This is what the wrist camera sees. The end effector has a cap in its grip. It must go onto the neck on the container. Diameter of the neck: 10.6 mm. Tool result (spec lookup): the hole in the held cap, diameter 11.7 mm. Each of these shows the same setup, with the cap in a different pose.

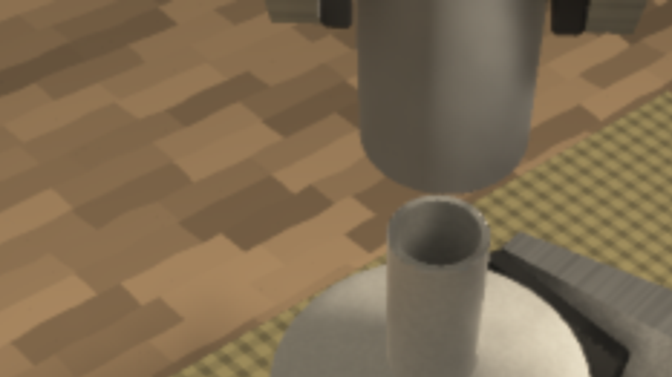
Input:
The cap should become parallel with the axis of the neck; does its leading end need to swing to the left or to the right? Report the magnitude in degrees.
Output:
0 degrees
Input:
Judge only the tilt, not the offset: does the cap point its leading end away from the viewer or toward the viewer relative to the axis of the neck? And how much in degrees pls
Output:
0 degrees

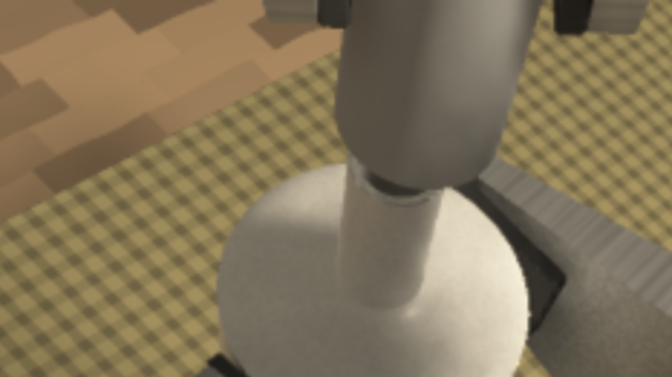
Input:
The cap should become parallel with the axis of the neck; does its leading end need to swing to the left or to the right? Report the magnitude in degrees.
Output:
right, 1 degree
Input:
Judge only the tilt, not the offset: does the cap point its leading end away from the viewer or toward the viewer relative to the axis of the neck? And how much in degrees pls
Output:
toward, 4 degrees

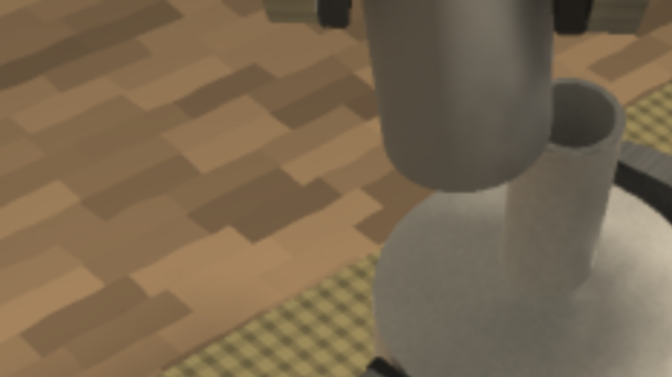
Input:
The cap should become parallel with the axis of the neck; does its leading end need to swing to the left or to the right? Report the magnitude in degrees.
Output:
left, 7 degrees
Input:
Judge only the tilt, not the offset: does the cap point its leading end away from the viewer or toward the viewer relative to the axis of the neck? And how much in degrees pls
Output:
away, 2 degrees

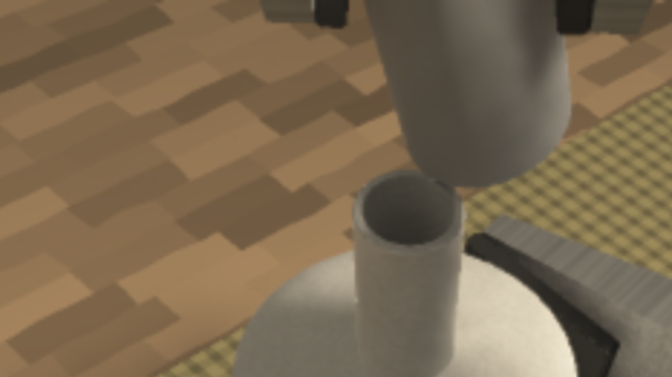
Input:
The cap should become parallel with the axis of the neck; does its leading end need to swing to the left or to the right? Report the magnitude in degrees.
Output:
left, 13 degrees
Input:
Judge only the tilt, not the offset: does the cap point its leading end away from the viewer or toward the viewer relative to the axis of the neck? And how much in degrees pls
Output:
away, 7 degrees

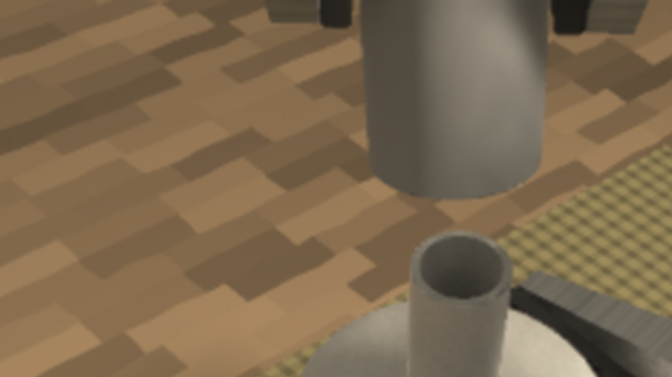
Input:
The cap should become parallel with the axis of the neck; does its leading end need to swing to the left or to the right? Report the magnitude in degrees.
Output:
left, 4 degrees
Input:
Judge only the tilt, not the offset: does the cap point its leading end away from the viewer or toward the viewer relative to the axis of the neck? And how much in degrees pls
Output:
toward, 14 degrees

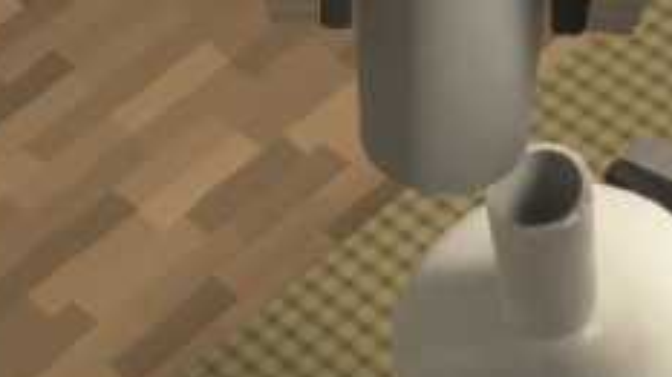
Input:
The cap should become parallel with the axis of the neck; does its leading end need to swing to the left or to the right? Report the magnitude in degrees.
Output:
right, 13 degrees
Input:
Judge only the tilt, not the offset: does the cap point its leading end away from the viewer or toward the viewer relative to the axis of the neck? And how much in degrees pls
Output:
toward, 7 degrees

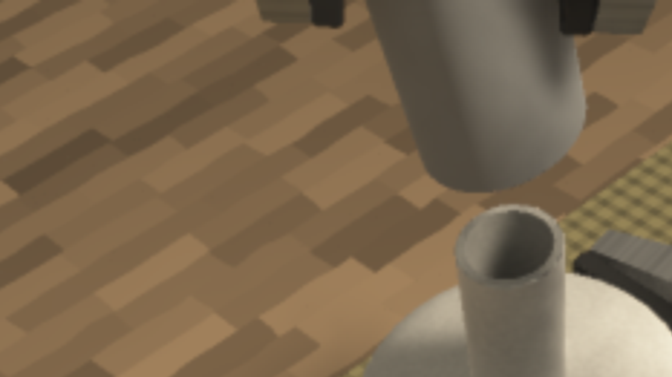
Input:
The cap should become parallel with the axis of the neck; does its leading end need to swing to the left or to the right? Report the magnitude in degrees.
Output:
left, 9 degrees
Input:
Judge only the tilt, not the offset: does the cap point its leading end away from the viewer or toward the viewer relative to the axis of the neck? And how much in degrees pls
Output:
toward, 1 degree
